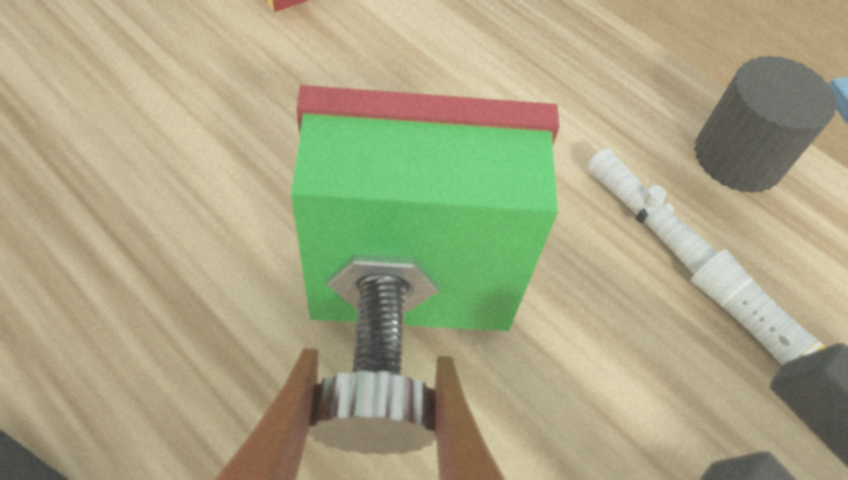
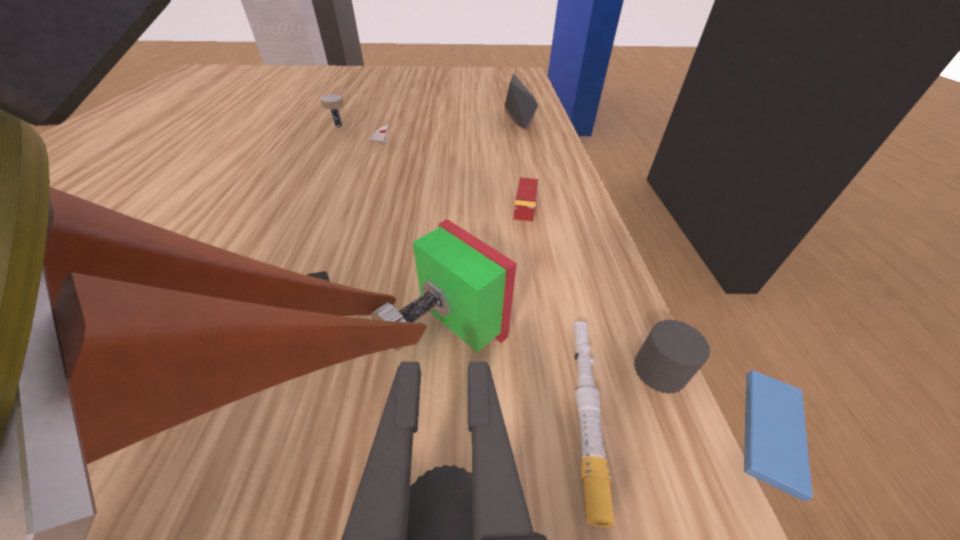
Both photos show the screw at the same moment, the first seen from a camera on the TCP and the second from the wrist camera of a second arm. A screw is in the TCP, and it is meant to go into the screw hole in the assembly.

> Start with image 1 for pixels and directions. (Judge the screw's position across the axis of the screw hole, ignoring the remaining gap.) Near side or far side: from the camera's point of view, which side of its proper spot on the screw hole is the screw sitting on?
Near side
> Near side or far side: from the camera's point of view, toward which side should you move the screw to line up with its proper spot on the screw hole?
Far side
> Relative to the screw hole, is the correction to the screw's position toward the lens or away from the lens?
Away from the lens
